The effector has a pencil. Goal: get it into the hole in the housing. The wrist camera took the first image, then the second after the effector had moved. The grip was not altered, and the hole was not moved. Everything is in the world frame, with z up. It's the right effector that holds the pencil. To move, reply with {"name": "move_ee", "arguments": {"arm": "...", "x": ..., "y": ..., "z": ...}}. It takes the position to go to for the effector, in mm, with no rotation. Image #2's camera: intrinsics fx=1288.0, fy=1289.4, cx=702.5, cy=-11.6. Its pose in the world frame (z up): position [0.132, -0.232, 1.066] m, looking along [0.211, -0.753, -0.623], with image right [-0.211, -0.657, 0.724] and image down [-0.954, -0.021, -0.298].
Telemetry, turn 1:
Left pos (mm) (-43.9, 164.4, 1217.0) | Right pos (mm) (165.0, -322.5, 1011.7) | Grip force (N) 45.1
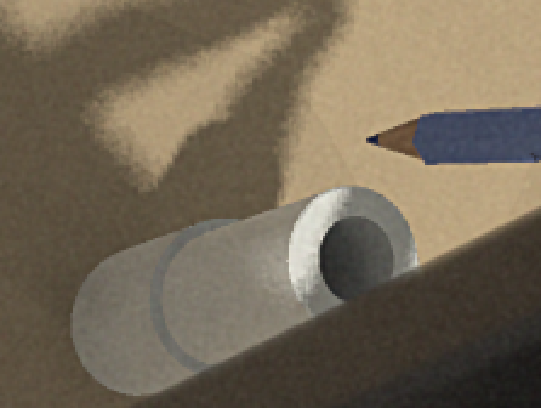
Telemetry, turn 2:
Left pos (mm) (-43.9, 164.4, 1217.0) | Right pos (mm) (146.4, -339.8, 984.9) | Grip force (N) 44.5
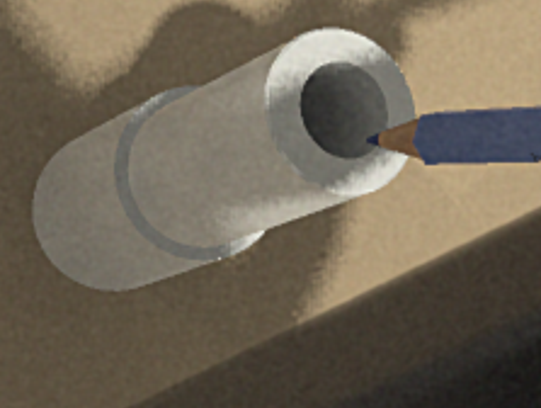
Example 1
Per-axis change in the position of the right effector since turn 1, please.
(-18.6, -17.3, -26.8)

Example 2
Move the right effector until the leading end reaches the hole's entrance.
{"name": "move_ee", "arguments": {"arm": "right", "x": 152.1, "y": -342.0, "z": 977.6}}
